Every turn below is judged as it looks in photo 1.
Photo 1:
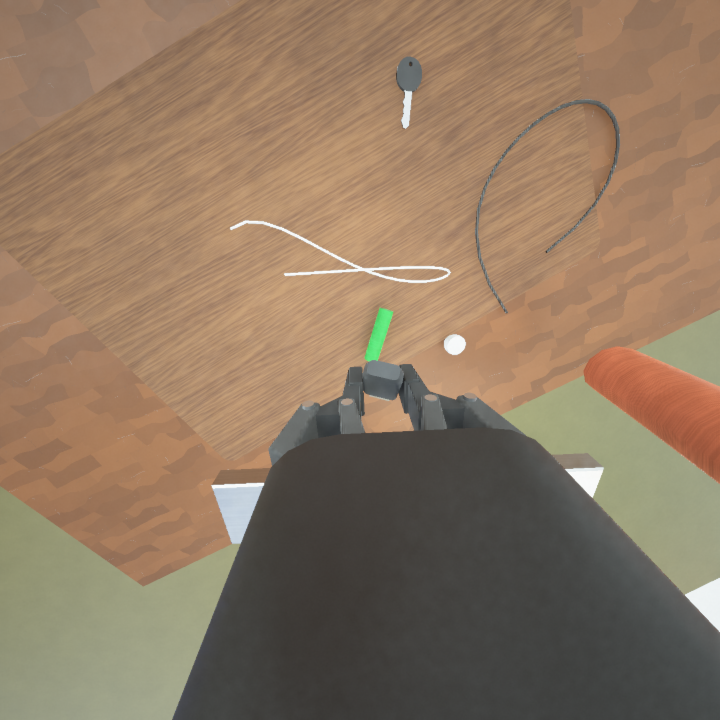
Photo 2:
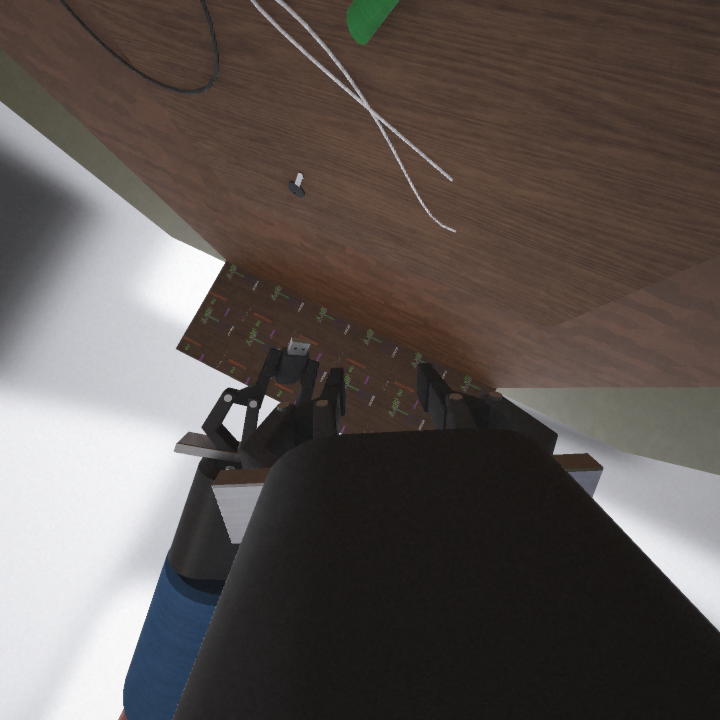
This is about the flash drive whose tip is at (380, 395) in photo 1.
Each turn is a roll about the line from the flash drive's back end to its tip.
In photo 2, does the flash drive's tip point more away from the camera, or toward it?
toward

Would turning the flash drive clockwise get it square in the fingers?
no

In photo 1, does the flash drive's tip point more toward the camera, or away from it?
away
